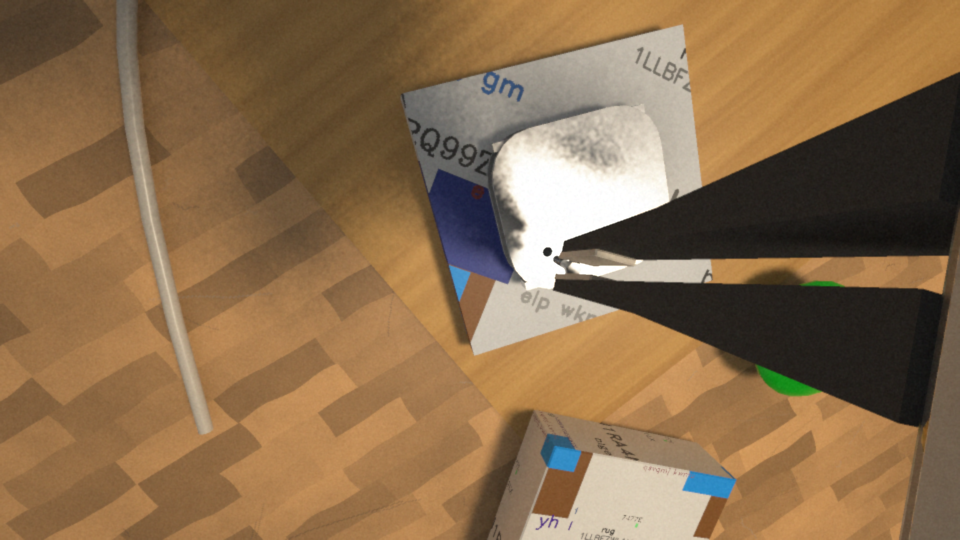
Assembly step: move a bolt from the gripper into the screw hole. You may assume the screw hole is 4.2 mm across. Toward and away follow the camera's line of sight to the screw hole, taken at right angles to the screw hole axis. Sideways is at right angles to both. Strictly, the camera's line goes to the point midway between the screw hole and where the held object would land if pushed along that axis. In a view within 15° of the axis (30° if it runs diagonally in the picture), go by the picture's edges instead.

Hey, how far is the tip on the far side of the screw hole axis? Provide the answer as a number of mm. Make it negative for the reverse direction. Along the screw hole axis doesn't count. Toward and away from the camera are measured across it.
-2.5
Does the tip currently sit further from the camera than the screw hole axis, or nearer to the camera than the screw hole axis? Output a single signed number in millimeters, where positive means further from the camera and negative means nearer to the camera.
-2.5
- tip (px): x=556, y=259
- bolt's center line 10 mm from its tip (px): x=566, y=265
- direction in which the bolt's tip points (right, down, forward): [-0.18, -0.22, 0.96]
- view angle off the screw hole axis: 22 degrees
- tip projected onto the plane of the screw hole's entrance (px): x=541, y=249
